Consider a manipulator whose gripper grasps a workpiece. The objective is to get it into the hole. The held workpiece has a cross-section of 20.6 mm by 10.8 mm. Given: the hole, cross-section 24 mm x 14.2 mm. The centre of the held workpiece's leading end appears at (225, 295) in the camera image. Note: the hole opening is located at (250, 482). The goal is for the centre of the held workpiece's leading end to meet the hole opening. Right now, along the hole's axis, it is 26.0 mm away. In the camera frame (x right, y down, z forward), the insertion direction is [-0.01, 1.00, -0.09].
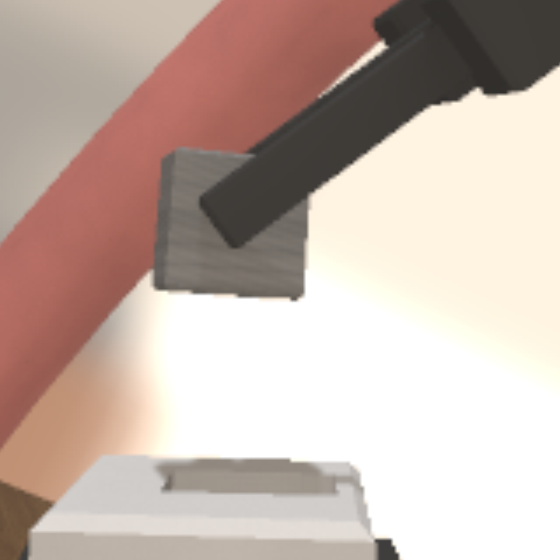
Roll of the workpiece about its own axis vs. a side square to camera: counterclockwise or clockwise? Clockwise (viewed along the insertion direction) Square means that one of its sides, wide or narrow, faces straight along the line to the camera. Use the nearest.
Counterclockwise
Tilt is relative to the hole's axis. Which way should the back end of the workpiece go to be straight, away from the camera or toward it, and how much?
Toward the camera, 4.2 degrees.
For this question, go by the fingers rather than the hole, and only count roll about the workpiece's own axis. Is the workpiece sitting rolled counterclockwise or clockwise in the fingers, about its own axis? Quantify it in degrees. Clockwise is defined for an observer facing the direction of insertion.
6.7° counterclockwise
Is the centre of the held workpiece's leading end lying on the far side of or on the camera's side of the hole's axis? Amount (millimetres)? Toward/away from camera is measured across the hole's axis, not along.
Hard to tell from this view: somewhere between 2 mm to the far side and 12 mm to the far side. I'd look again from closer, or from another side.
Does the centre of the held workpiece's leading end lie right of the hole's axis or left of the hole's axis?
Left
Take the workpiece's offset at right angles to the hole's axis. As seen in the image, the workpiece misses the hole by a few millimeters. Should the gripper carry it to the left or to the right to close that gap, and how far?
To the right, 4 mm
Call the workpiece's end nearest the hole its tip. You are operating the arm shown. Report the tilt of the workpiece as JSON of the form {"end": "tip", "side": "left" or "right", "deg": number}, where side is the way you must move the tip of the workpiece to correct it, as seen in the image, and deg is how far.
{"end": "tip", "side": "right", "deg": 3.6}
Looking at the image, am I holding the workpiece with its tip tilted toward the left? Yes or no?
Yes
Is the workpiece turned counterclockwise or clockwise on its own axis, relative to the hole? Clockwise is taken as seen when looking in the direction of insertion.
Counterclockwise
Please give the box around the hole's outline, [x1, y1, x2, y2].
[160, 470, 337, 496]
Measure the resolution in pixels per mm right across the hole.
7.1
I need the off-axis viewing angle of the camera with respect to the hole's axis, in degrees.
78.1
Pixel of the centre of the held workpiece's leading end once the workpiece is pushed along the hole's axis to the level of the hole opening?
(224, 475)
